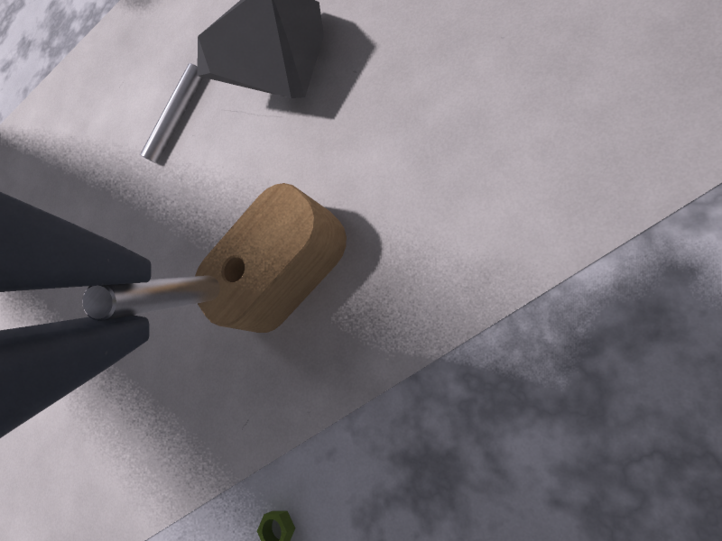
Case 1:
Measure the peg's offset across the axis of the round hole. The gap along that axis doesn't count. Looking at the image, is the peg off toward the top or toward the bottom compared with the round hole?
It's off toward the bottom of the image.
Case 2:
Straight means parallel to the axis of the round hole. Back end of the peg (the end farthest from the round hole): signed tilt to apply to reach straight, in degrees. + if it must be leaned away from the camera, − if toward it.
19°
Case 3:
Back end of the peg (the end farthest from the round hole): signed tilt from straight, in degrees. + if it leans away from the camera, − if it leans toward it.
-19°
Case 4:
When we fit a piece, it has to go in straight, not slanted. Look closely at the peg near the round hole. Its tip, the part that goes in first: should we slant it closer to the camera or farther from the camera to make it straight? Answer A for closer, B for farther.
A
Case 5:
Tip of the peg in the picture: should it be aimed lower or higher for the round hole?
lower
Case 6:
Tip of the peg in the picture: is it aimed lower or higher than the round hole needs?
higher
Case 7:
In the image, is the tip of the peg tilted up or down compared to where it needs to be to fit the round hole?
up
